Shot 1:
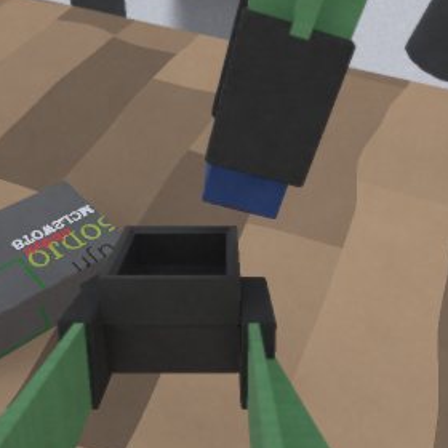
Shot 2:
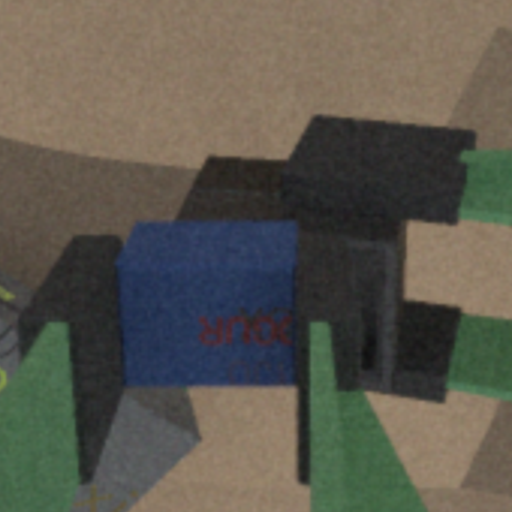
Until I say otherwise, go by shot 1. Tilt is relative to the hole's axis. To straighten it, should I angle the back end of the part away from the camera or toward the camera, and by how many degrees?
Away from the camera, 11.0 degrees
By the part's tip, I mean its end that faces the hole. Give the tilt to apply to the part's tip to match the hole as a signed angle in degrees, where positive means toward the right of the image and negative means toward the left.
+14.7°
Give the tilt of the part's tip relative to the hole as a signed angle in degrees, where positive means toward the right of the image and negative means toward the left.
-14.7°
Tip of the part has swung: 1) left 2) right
1
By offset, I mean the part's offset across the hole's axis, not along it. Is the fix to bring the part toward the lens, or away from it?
Toward the lens, 7 mm.
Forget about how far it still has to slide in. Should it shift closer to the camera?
Yes
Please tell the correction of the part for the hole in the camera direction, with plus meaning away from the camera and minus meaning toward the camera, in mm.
-7 mm
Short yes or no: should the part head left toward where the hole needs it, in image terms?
Yes
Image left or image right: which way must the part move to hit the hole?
Image left
